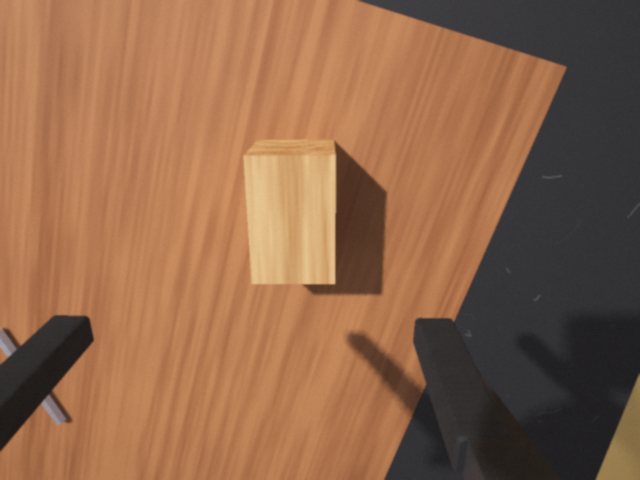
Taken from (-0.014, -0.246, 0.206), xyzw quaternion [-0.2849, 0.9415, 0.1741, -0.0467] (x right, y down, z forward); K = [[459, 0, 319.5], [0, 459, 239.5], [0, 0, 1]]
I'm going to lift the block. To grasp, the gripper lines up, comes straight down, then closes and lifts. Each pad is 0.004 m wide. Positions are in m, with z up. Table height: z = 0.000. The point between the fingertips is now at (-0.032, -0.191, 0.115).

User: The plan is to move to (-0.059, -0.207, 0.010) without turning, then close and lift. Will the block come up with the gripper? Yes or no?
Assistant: No
